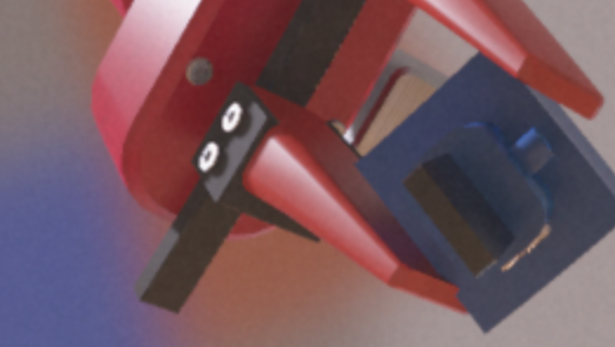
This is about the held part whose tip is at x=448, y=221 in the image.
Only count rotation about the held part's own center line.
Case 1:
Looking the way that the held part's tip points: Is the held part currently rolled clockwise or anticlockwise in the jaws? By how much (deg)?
anticlockwise, 17.3 deg
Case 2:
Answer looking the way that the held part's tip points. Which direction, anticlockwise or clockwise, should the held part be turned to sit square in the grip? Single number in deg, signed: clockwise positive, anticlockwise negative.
17.3
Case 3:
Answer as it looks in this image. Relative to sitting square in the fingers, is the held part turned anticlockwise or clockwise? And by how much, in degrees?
clockwise, 17.3 deg
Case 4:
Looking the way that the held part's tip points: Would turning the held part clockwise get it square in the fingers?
yes
